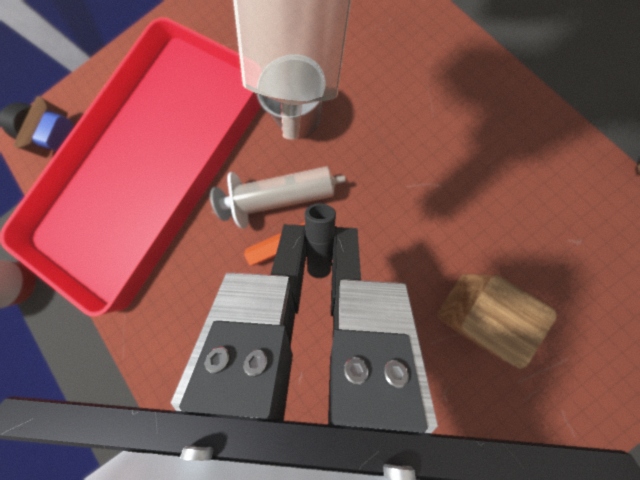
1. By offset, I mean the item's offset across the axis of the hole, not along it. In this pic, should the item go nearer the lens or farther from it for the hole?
Nearer

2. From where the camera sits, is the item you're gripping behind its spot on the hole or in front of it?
Behind

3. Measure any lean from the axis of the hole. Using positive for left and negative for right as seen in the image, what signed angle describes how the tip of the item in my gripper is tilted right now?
6°

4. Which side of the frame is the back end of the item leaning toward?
Right

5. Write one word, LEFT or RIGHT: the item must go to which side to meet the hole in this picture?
RIGHT

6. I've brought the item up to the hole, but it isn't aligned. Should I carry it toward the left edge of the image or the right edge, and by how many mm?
The right edge, 8 mm

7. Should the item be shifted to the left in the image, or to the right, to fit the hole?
It should be shifted to the right.
